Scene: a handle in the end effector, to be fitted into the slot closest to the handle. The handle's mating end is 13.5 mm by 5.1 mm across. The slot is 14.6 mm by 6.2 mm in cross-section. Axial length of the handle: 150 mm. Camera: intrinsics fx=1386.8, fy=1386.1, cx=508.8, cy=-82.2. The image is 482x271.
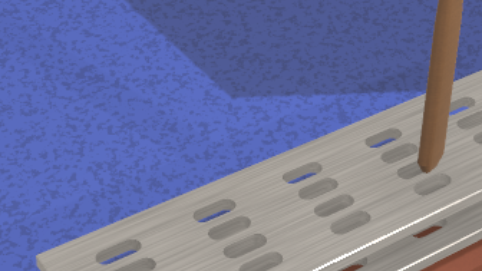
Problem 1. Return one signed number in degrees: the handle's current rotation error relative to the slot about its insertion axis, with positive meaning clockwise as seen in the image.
-25
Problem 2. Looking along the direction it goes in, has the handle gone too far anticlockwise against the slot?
Yes
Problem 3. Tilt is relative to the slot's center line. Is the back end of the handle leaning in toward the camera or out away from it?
away
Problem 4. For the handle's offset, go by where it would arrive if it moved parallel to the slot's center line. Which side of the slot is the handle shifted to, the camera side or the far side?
The far side, 1.3 mm.
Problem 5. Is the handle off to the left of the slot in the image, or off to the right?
It's off to the left.
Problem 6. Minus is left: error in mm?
-1.6 mm
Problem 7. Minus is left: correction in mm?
1.6 mm
